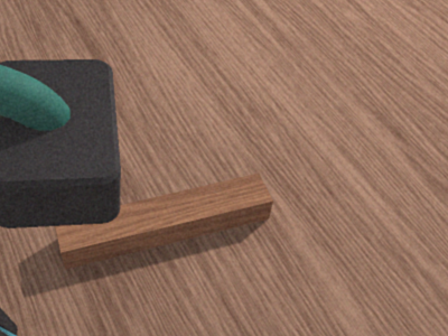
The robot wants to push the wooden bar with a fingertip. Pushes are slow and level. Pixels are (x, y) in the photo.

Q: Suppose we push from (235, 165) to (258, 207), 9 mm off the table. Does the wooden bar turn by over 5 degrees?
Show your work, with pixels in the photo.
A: In the photo, it goes mostly down.
The center of mass is at (165, 219).
The push's line passes right of the center of mass.
Pushing down, right of the center of mass, turns it clockwise.
Answer: Yes.
